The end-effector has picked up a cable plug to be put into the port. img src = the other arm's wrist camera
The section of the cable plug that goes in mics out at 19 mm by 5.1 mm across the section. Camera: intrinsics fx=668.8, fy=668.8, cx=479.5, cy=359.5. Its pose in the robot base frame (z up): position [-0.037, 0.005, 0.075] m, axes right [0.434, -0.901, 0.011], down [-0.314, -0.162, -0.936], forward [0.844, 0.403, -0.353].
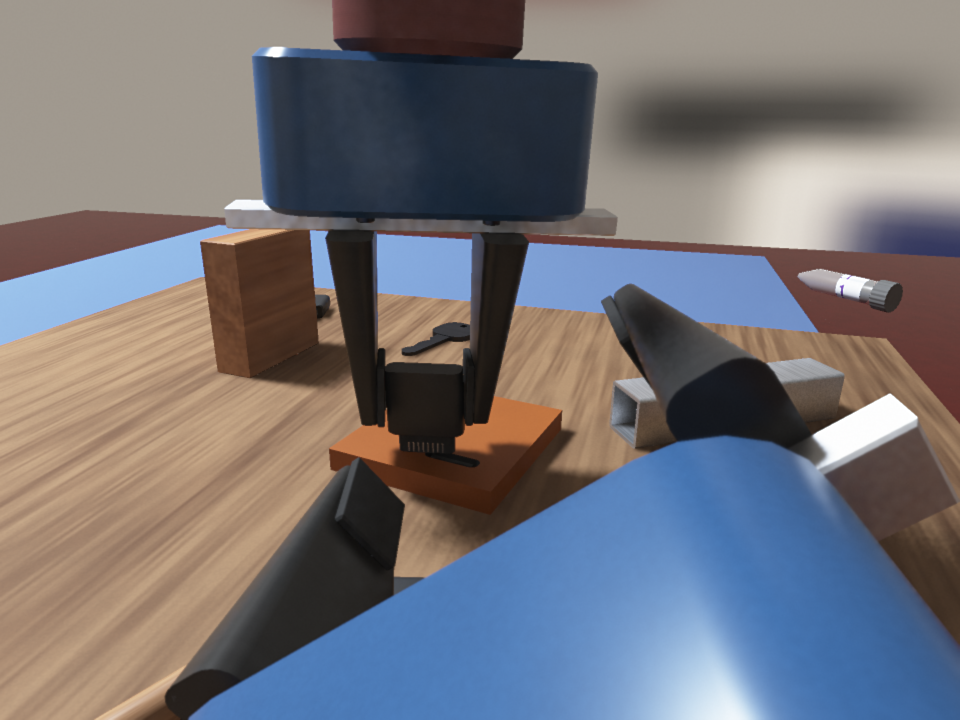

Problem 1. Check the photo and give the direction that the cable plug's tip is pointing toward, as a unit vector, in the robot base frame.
[0.04, -0.01, -1.00]
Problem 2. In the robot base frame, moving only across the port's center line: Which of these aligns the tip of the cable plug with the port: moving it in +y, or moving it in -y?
-y
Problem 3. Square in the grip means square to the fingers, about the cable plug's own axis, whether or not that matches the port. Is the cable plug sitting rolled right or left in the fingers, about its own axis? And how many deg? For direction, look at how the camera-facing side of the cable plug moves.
Left, 14°
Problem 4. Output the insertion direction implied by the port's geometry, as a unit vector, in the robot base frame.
[0.00, 0.00, -1.00]
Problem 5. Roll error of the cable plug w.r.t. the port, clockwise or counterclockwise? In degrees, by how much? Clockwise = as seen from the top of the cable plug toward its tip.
Counterclockwise, 18°
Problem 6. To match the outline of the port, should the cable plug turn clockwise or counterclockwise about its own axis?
Clockwise
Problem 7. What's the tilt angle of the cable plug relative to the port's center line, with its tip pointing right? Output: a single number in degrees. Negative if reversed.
2
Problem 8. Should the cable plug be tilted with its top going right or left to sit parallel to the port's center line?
Right
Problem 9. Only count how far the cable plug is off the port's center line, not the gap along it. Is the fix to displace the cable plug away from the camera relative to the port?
No
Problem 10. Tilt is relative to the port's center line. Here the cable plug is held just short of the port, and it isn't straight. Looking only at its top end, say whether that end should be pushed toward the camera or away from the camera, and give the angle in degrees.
Away from the camera, 2°
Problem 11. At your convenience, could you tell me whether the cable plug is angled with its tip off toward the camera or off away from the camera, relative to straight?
Away
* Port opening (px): (452, 458)
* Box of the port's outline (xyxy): [425, 449, 480, 467]
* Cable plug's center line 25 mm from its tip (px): (424, 381)
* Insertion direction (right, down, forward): [-0.01, 0.94, 0.35]
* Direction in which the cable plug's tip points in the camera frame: [0.01, 0.92, 0.39]
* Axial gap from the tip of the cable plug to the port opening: 0.5 mm
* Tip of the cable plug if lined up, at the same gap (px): (452, 456)
